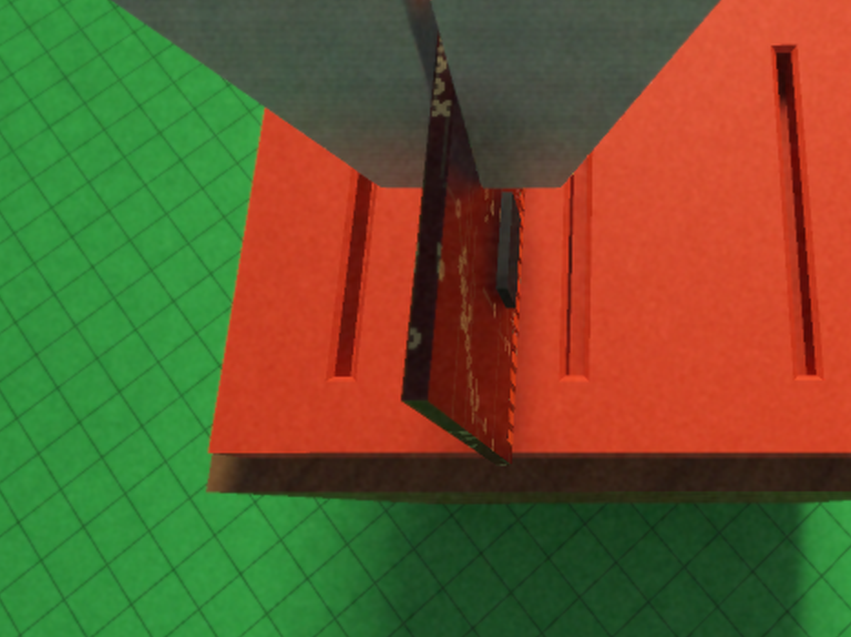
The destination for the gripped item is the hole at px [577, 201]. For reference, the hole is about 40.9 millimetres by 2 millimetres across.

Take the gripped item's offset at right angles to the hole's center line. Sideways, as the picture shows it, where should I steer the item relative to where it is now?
Further right
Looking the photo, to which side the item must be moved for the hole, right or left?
Right
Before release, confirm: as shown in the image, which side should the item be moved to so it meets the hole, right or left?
Right
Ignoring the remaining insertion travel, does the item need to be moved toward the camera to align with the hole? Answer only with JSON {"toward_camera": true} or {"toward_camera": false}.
{"toward_camera": false}
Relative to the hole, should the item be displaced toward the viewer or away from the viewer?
Away from the viewer
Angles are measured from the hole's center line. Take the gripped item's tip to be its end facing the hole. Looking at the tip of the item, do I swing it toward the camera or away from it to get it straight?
Away
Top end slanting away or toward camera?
away
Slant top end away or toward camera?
toward
